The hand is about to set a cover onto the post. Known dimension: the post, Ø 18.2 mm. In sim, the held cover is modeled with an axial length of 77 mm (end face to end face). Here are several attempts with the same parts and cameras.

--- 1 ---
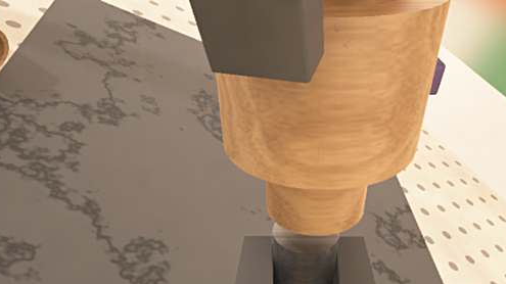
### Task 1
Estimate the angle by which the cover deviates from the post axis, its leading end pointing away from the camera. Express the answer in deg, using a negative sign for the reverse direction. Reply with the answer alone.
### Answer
-2
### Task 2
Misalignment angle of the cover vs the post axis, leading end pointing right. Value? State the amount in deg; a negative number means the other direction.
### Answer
+1

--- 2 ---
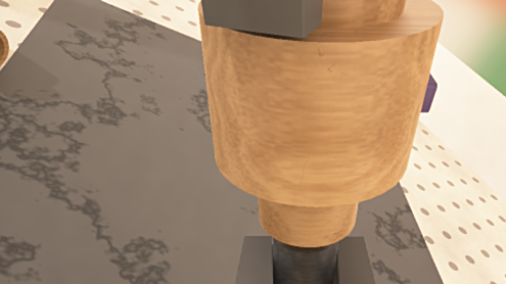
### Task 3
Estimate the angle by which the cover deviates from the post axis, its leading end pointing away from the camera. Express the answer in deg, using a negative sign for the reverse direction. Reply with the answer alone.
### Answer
0
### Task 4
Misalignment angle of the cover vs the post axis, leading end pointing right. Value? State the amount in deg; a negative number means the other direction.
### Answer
0

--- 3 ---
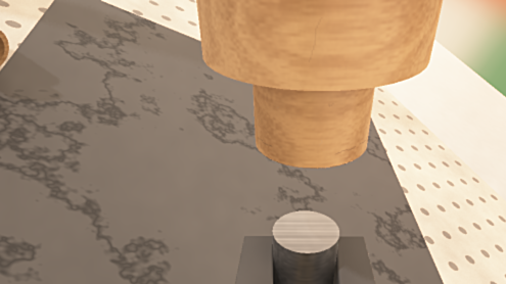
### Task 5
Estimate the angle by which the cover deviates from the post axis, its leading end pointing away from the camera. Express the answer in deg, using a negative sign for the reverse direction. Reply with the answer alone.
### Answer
-2
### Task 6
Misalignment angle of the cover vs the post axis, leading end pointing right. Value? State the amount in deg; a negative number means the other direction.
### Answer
+1

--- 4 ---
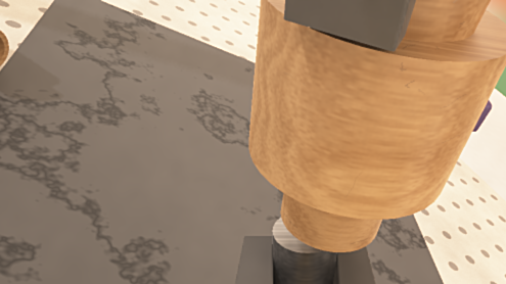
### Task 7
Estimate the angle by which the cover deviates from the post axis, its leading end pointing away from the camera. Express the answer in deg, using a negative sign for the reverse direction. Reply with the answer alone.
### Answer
+3
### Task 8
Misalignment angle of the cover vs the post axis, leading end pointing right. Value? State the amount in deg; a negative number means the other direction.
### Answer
-7

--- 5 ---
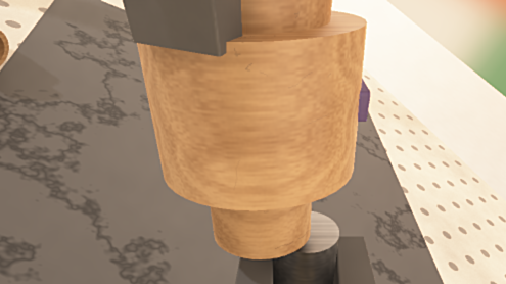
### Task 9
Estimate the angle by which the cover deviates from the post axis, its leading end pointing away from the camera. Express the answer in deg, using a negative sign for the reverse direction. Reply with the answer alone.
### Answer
-7
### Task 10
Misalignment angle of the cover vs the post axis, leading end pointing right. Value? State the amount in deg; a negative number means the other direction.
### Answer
+1
